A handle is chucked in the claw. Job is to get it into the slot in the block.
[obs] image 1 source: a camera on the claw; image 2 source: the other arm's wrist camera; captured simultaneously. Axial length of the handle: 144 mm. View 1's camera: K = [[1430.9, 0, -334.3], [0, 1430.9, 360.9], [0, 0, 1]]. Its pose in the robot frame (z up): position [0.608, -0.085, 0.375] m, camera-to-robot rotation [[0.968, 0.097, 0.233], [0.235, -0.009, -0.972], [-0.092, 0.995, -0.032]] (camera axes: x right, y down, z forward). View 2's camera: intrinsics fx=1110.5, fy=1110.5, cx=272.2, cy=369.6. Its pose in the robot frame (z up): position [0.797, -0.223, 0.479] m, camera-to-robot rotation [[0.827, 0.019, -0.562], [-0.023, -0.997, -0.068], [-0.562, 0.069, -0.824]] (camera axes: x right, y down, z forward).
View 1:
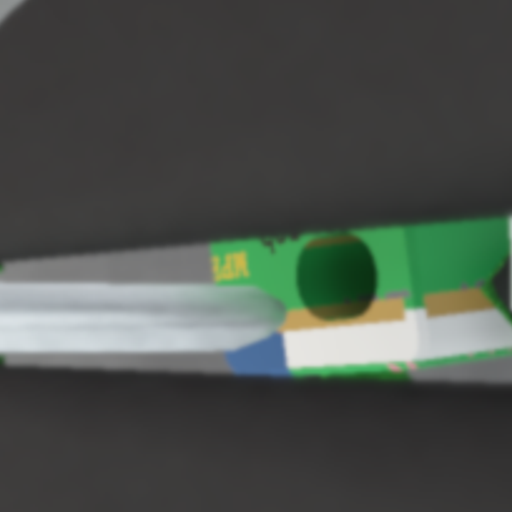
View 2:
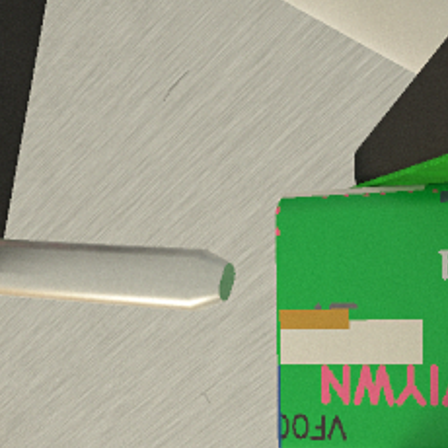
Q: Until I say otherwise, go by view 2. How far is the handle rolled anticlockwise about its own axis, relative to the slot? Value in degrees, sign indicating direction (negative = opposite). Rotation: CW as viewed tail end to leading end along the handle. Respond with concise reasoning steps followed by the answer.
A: Across its leading end, its midline runs from (221, 299) to (232, 264)
Matched to the slot, that would run from (225, 301) to (228, 262)
So it's rolled about 24° anticlockwise
So: 24

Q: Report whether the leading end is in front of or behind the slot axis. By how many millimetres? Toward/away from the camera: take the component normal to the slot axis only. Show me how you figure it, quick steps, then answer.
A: View 2: leading end at (227, 282), slot at (303, 287)
View 1: leading end at (270, 318), slot at (335, 277)
Let g be the gap along the axis, d the offset away from view 2's camera, and s the offset downward in view 2
s ≈ -1.0 mm
In view 2 it looks 10.3 mm out along the axis: 0.94 g - 0.34 d = 10.3
In view 1 it looks 3.6 mm across the axis (down is positive): -1.0 d - 0.03 s = 3.6
Solving: g = 9.7 mm, d = -3.6 mm
So: in front, 3.6 mm

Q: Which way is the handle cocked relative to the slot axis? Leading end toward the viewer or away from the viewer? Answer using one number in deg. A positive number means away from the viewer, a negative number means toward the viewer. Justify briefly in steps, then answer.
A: Leading end at (227, 282)
30 mm back along its center line: (51, 270)
If it were straight, that would be at (36, 287)
The difference has a component of 13.1 px away from the viewer
At about 3.85 px/mm, that's 13.1 / 3.85 = 3.4 mm
Its tail end leans asin(3.4 / 30) = 7° that way, so its leading end points toward the viewer
So: -7

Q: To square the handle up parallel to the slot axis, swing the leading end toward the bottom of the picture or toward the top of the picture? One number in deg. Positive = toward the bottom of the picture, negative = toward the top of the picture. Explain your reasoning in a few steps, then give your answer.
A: Leading end at (227, 282)
30 mm back along its center line: (51, 270)
If it were straight, that would be at (36, 287)
The difference has a component of 16.8 px toward the top of the picture
At about 6.9 px/mm, that's 16.8 / 6.9 = 2.4 mm
Its tail end leans asin(2.4 / 30) = 5° that way, so its leading end points toward the bottom of the picture
So: -5
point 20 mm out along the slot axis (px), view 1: (177, 297)
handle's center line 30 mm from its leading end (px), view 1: (32, 318)
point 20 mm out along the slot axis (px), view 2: (170, 291)
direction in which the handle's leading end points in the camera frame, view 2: [0.88, 0.09, -0.47]
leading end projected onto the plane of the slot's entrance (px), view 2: (294, 280)
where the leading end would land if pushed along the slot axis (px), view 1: (344, 308)
